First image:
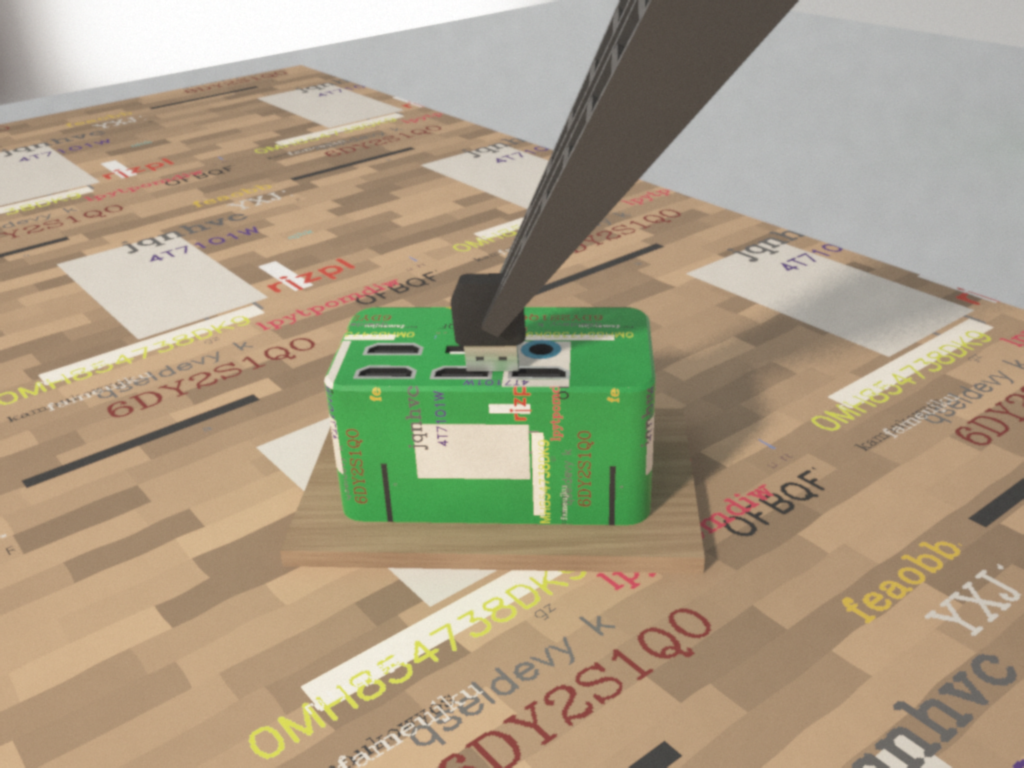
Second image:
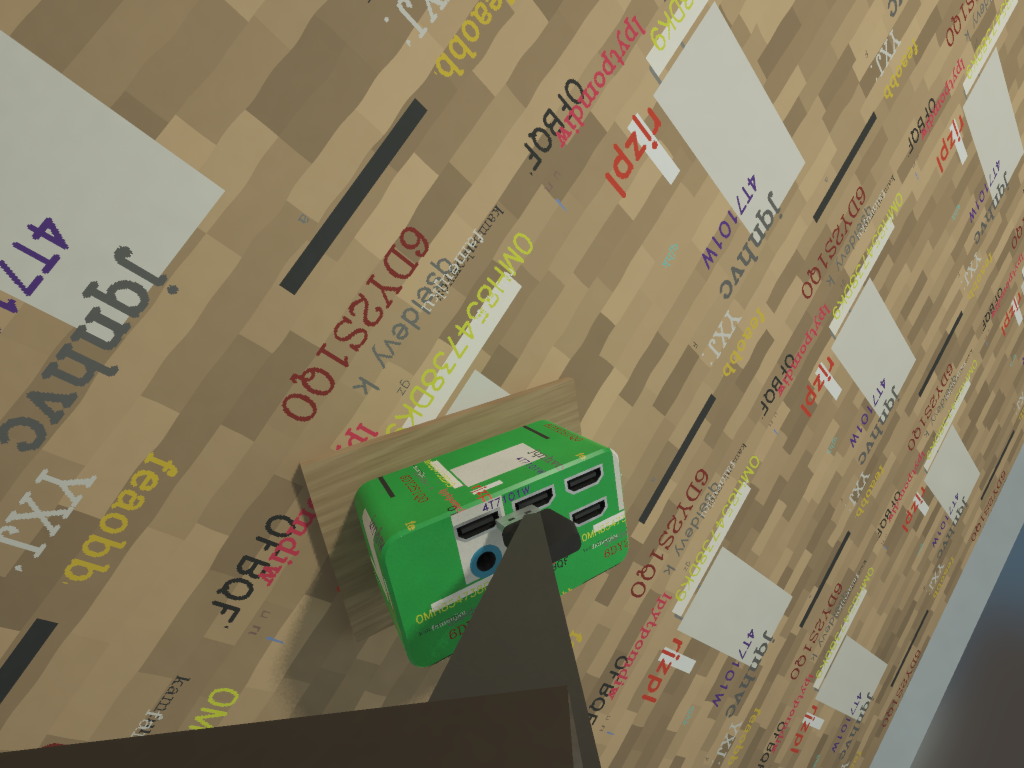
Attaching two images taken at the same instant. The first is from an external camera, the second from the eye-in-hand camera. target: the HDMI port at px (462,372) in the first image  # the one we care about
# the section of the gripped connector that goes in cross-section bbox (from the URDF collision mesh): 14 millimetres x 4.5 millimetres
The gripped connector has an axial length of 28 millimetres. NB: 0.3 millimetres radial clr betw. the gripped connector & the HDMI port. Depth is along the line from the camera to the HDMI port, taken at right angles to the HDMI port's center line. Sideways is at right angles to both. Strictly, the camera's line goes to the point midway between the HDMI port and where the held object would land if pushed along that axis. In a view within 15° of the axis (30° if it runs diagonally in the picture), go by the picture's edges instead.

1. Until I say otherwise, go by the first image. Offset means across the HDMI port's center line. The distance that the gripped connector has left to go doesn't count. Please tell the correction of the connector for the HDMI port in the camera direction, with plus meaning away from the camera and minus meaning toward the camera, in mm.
-1.2 mm
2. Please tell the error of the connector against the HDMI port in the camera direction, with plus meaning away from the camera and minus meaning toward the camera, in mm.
+1.2 mm
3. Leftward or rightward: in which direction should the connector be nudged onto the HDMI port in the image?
Leftward
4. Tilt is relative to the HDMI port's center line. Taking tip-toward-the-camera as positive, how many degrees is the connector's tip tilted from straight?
-5 degrees
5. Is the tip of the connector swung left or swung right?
It's swung right.
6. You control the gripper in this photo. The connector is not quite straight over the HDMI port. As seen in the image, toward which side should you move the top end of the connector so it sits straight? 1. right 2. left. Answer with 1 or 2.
1
